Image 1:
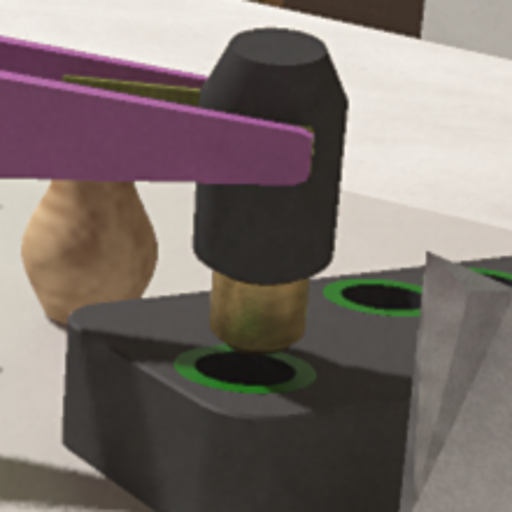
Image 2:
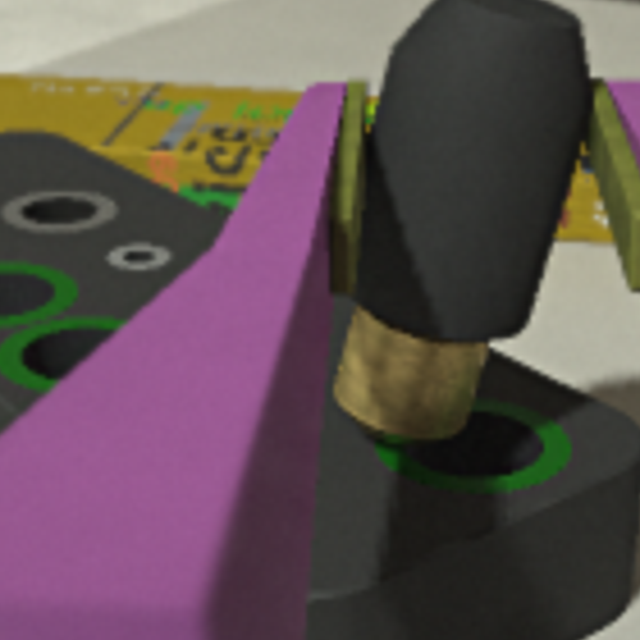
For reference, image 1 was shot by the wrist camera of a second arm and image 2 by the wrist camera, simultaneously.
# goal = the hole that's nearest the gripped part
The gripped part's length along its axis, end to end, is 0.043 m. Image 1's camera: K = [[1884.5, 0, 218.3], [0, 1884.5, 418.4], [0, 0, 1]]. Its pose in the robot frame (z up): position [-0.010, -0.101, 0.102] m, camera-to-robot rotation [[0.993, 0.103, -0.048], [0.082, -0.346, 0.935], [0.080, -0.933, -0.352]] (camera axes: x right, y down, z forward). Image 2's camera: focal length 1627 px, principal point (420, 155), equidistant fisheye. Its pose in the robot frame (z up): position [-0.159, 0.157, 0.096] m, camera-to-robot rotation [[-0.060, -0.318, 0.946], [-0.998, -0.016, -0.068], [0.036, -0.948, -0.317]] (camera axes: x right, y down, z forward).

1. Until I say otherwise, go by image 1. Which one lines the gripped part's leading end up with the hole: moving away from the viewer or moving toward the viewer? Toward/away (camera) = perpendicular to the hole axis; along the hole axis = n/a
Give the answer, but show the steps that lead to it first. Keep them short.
Image 1: lower end at (256, 338), hole at (245, 369)
Image 2: lower end at (395, 420), hole at (472, 443)
Let g be the gap along the axis, d the offset away from image 1's camera, and s the offset to the right in image 1
s ≈ 1.2 mm
In image 1 it looks 4.4 mm out along the axis: 0.95 g + 0.33 d = 4.4
In image 2 it looks -7.7 mm across the axis (right is positive): -0.99 d - 0.15 s = -7.7
Solving: g = 2.0 mm, d = 7.6 mm
So: toward

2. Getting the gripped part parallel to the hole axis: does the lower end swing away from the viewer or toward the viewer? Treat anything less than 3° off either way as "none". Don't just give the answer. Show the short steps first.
If it were straight, the gripped part would be seen about 72° from end-on
It's seen about 59° from end-on
Its rear end leans 72 - 59 = 13° toward the viewer, so its lower end points away from the viewer
So: toward

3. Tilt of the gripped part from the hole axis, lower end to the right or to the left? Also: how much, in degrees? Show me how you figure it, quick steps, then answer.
Lower end at (256, 338)
30 mm back along its center line: (271, 140)
If it were straight, that would be at (276, 124)
The difference has a component of 3.4 px to the left
At about 7.6 px/mm, that's 3.4 / 7.6 = 0.4 mm
Its rear end leans asin(0.4 / 30) = 1° that way, so its lower end points to the right
So: right, 1°
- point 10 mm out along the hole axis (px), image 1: (251, 298)
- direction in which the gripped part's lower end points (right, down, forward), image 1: [-0.05, 0.84, 0.55]
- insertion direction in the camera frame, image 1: [-0.08, 0.93, 0.35]
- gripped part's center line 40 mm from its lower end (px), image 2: (505, 34)
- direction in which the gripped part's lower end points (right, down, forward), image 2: [-0.25, 0.92, 0.30]
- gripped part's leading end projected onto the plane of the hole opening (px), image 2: (394, 438)
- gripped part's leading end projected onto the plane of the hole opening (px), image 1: (255, 352)
